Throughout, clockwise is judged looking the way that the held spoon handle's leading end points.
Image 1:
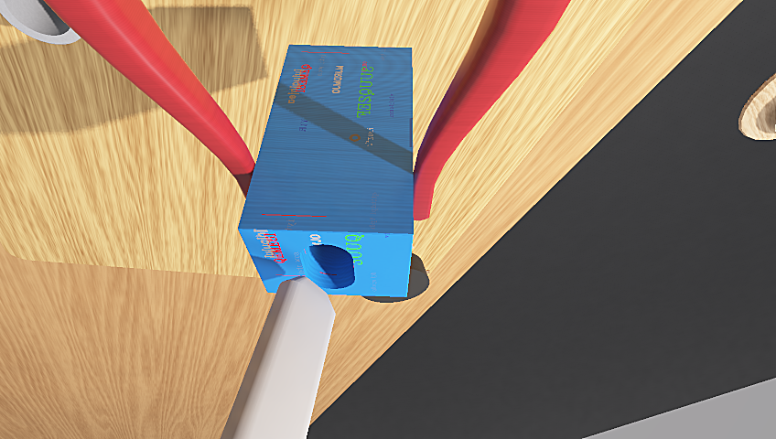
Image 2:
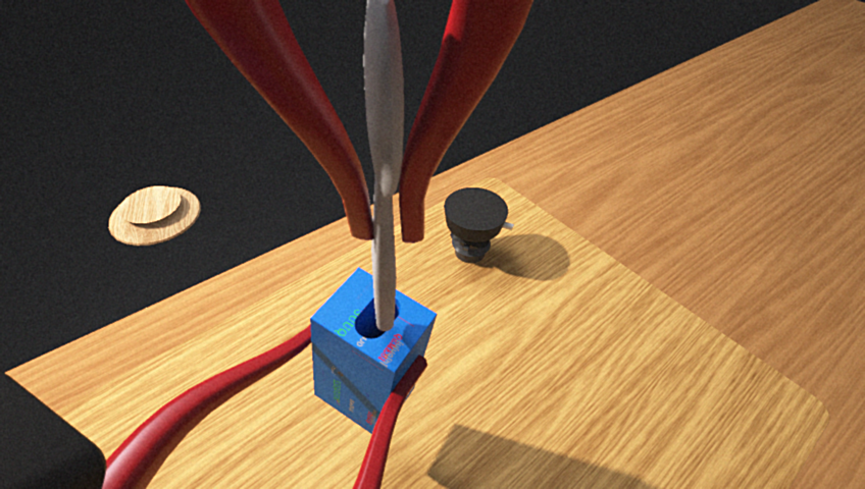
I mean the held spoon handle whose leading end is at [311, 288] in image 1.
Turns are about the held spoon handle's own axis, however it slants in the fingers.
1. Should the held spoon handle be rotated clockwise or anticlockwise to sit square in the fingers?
clockwise
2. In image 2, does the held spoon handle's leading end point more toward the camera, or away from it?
away
